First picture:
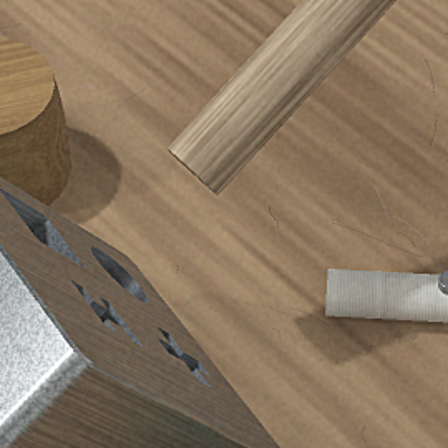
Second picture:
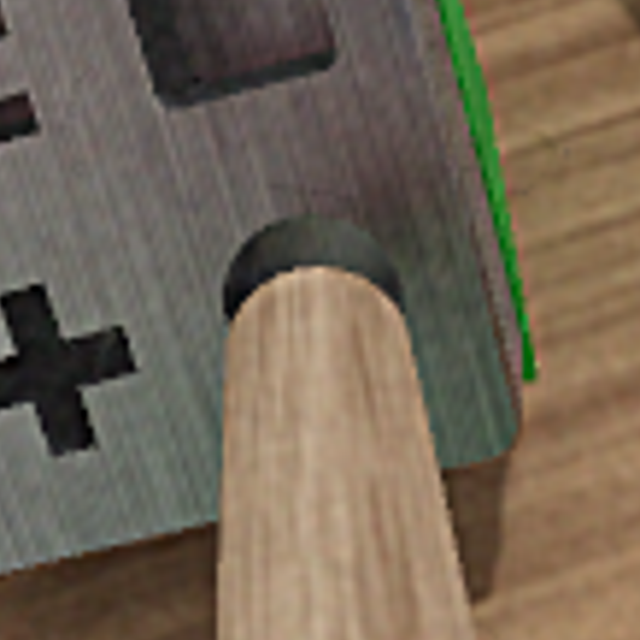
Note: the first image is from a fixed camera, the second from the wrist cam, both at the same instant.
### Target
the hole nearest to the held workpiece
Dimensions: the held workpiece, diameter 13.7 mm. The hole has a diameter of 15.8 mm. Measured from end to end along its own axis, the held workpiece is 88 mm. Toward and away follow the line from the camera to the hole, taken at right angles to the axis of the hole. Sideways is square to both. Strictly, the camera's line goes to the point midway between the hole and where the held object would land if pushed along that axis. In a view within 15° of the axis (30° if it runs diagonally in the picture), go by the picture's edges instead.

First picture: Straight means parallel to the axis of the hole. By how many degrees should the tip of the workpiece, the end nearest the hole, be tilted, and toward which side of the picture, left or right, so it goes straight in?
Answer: 2° to the left

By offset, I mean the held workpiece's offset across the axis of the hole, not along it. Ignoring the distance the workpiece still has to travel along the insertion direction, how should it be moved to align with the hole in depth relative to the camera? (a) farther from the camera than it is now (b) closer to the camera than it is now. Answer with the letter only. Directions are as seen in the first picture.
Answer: b

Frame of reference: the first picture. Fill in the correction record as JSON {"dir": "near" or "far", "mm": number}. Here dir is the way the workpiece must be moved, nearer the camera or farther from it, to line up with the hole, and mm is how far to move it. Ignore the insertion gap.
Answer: {"dir": "near", "mm": 0.9}

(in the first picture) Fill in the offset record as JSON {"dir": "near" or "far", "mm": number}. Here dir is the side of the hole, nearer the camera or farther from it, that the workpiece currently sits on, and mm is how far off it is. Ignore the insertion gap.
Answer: {"dir": "far", "mm": 0.9}

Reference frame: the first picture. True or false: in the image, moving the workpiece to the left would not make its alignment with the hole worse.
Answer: False

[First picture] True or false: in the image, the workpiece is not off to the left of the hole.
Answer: False

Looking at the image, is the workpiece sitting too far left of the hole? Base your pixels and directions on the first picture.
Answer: Yes

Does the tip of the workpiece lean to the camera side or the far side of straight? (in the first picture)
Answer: It leans to the camera side, by 8°.

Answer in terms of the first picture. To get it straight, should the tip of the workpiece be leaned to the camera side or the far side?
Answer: Lean it 8° to the far side.
